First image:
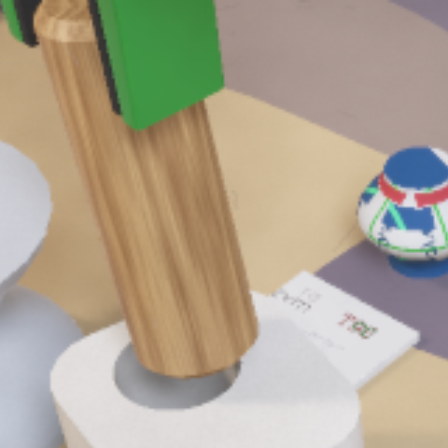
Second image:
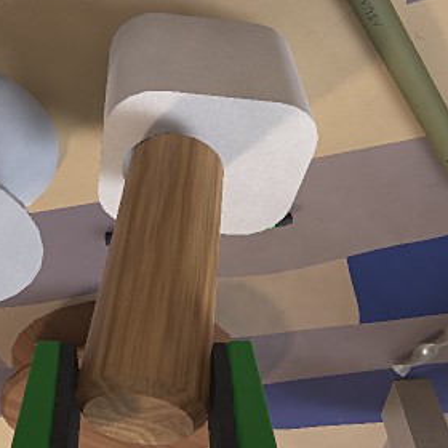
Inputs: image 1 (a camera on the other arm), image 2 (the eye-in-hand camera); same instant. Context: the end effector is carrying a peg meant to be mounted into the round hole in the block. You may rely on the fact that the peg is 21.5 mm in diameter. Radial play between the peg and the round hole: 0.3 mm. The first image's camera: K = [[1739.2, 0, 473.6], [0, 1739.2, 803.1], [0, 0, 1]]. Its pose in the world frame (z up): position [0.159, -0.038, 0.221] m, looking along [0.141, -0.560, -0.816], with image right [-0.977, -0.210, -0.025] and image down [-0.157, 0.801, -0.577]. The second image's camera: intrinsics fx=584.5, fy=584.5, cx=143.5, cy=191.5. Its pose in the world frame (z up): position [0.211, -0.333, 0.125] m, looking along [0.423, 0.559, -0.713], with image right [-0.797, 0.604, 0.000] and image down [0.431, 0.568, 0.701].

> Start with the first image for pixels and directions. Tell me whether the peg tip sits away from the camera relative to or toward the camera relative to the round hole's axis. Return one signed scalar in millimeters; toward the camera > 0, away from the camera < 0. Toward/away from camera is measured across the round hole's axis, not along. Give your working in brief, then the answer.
The first image: leading end at [199, 348], round hole at [177, 366]
The second image: leading end at [177, 165], round hole at [168, 170]
Let g be the gap along the axis, d the offset away from the first image's camera, and s the offset to the right in the first image
s ≈ 4.4 mm
In the first image it looks 2.3 mm out along the axis: 0.77 g + 0.64 d - 0.01 s = 2.3
In the second image it looks -1.0 mm out along the axis: 0.67 g - 0.38 d - 0.63 s = -1.0
Solving: g = 2.8 mm, d = 0.3 mm
=> -0.3
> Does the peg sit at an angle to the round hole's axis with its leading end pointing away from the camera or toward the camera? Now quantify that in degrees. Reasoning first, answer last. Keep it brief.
If it were straight, the peg would be seen about 51° from end-on
It's seen about 58° from end-on
Its back end leans 58 - 51 = 7° away from the camera, so its leading end points toward the camera
=> toward, 7°
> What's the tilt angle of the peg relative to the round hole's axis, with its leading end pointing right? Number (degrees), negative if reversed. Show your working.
Leading end at [199, 348]
30 mm back along its center line: [155, 186]
If it were straight, that would be at [170, 196]
The difference has a component of 12.9 px left
At about 6.4 px/mm, that's 12.9 / 6.4 = 2.0 mm
Its back end leans asin(2.0 / 30) = 4° that way, so its leading end points right
=> +4
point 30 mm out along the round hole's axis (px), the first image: [146, 217]
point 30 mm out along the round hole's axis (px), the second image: [173, 270]
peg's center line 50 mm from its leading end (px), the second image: [147, 361]
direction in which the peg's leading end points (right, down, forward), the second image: [0.14, -0.70, 0.70]
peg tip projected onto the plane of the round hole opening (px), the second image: [176, 157]
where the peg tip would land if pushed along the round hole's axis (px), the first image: [202, 361]
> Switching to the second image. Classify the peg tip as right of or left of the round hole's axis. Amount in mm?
right, 2.0 mm
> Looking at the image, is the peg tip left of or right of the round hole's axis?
right
